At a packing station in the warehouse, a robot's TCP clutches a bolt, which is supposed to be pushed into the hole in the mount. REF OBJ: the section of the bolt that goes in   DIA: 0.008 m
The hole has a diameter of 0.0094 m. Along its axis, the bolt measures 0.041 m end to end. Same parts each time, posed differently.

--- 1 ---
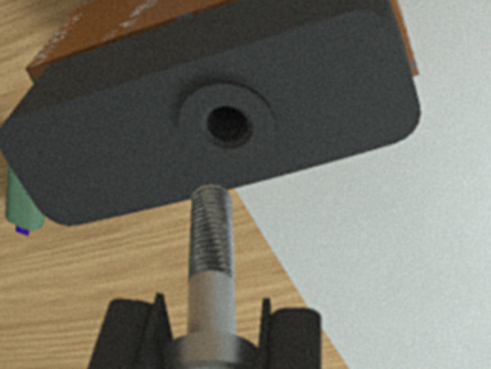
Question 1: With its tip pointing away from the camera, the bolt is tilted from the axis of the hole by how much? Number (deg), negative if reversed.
-4
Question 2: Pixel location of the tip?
[211, 198]
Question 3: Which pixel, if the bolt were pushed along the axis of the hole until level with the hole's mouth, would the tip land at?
[227, 132]

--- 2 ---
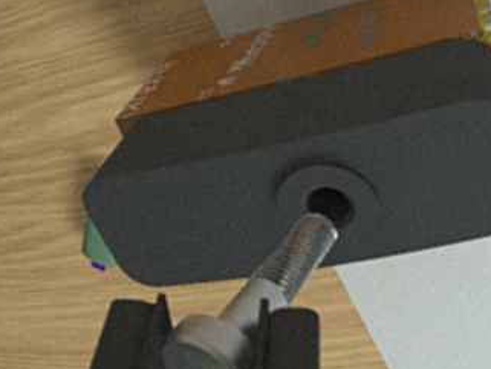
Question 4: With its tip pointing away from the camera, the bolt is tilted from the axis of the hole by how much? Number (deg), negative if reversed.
0
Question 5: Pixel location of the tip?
[317, 229]
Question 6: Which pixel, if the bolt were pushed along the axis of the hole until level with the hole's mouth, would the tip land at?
[326, 193]

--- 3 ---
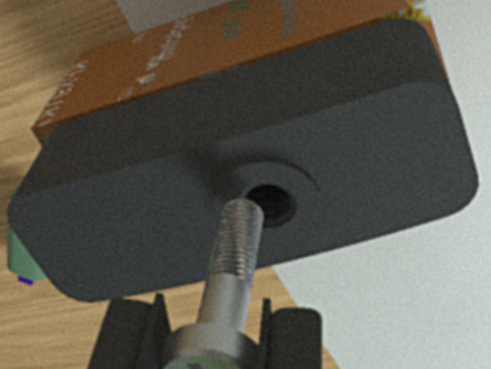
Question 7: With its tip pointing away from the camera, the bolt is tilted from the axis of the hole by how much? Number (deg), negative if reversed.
1
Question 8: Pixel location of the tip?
[243, 214]
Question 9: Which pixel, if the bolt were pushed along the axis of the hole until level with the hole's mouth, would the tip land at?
[244, 202]

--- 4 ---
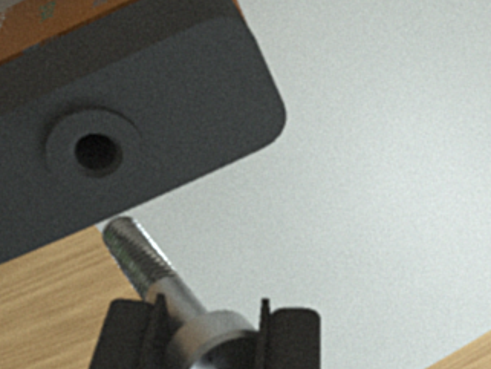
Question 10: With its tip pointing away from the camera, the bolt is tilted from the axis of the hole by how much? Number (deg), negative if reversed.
4
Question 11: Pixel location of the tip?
[119, 232]
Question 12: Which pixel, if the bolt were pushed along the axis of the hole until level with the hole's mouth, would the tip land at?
[114, 177]

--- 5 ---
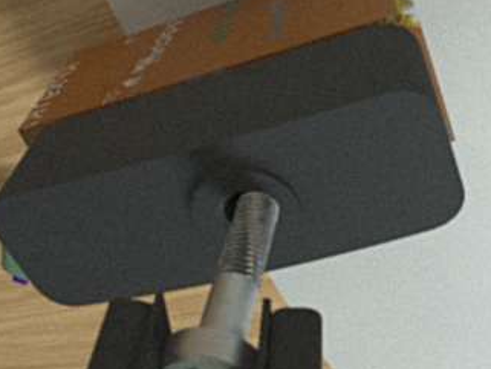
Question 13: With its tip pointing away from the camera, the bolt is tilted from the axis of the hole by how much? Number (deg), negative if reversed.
-4
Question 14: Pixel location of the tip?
[258, 206]
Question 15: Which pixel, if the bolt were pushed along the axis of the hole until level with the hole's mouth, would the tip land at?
[258, 204]
